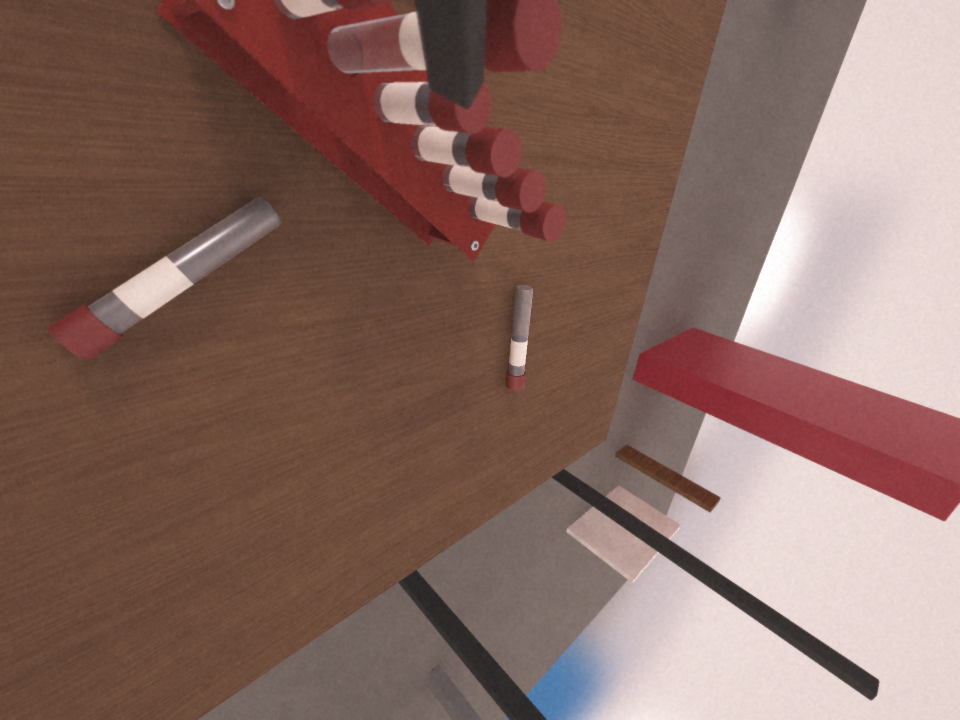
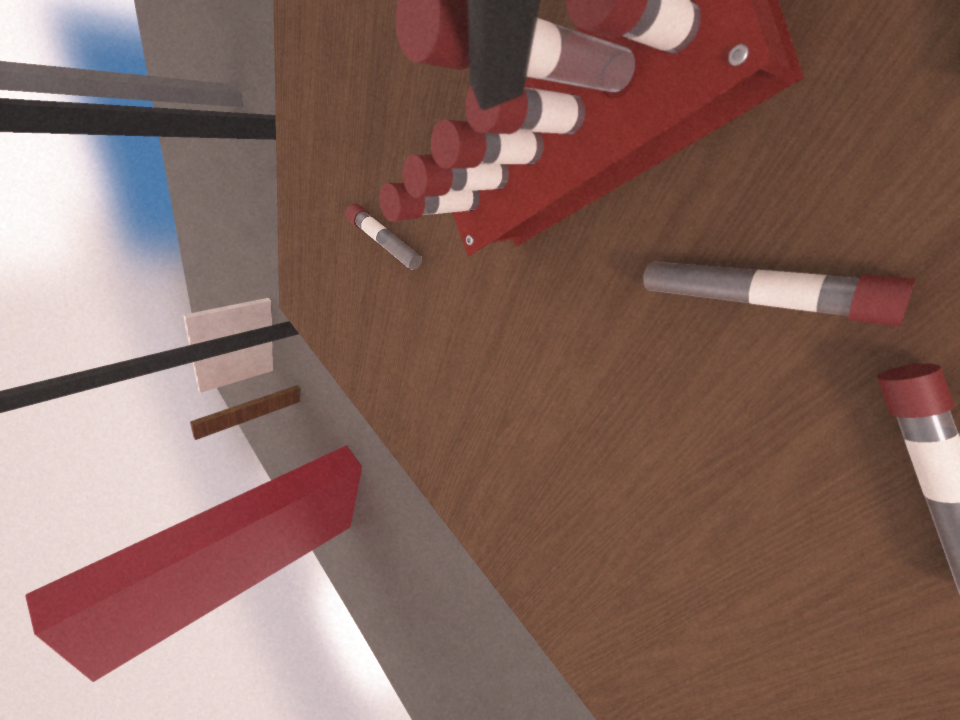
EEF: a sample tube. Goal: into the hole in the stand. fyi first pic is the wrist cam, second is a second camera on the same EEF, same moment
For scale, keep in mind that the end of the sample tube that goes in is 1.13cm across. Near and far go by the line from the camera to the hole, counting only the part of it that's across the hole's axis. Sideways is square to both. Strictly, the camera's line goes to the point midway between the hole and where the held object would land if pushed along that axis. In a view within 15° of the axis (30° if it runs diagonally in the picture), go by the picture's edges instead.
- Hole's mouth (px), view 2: (617, 75)
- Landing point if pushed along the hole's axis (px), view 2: (621, 71)
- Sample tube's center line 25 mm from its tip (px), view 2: (570, 58)
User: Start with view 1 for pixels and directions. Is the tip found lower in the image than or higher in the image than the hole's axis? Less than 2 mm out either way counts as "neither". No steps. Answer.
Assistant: neither
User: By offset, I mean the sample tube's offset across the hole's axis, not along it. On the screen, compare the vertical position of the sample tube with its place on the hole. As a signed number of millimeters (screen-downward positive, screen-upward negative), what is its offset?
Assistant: -0.7 mm
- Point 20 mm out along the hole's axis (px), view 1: (382, 49)
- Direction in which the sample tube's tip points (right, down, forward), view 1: [-0.68, -0.38, 0.62]
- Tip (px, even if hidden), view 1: (343, 50)
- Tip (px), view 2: (618, 70)
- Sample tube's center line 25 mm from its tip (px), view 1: (391, 45)
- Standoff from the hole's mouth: 1.4 mm
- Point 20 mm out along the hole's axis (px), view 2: (580, 66)
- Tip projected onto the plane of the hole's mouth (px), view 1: (341, 50)
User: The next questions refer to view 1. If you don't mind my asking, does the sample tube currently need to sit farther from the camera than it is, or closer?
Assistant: farther
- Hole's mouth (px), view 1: (345, 53)
